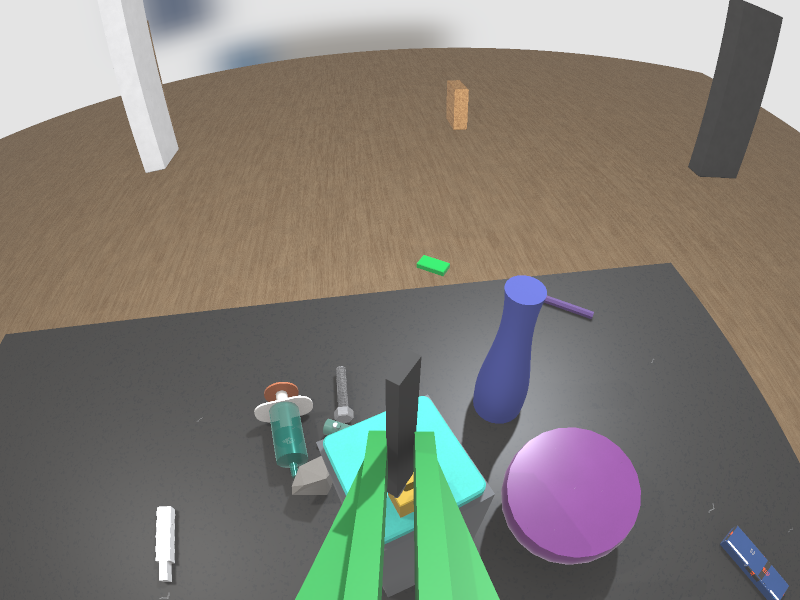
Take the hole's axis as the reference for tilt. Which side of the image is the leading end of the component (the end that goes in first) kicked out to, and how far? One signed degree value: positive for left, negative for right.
2°
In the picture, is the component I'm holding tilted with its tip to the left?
Yes
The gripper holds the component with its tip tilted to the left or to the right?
The tip is tilted to the left.
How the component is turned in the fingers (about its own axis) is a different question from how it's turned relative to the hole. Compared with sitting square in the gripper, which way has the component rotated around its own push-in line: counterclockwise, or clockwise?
It has rotated clockwise, by 30 degrees.
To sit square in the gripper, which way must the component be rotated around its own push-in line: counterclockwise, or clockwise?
It must be rotated counterclockwise, by 30 degrees.
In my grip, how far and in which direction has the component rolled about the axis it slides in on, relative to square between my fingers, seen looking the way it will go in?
30° clockwise
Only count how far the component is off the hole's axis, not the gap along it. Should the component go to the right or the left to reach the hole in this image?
The right
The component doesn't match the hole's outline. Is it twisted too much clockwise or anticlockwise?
anticlockwise
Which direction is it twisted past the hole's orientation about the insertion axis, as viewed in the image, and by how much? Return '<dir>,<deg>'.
counterclockwise,32
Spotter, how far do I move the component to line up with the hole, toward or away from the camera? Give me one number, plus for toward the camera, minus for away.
-4.3 mm
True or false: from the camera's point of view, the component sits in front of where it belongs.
True
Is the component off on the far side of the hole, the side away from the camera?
No
